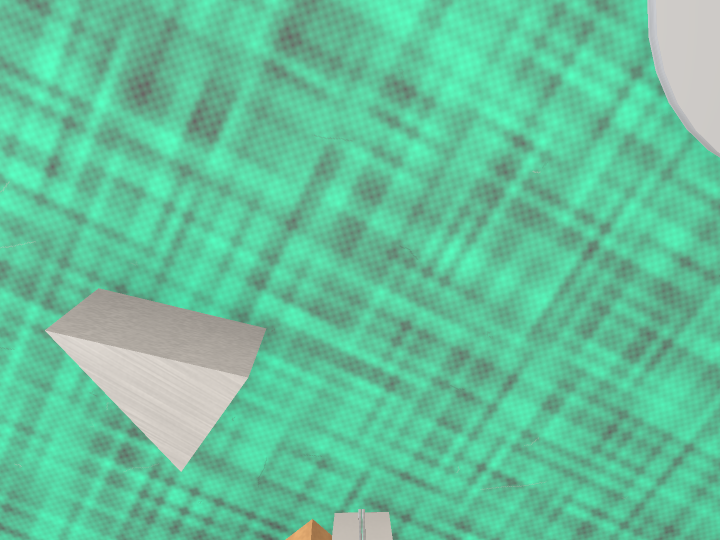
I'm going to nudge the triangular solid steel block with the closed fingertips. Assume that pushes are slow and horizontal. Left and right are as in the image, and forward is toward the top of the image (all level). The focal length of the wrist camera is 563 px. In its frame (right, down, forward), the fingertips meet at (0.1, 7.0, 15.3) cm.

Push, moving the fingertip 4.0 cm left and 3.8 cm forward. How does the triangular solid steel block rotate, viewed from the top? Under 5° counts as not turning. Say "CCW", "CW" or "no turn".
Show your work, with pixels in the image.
The push goes from (362, 527) to (202, 405).
In the image, it goes mostly left.
The center of mass is at (177, 367). Projected to the push's height, it's at (168, 381).
The push's line passes through the center of mass.
Pushing left, through the center of mass, slides it with almost no turn.
Answer: no turn
